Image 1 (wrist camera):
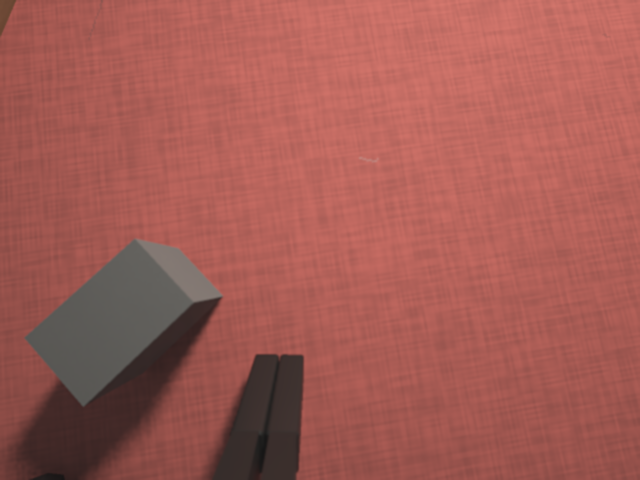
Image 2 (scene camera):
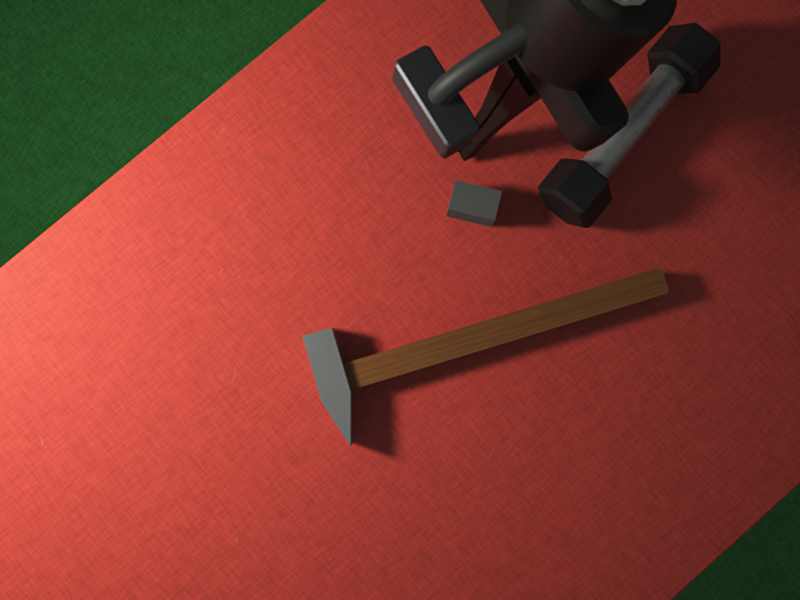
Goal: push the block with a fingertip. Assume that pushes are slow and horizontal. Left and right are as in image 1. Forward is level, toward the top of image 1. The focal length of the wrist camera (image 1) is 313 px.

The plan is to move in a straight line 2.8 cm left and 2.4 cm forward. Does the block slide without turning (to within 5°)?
No.
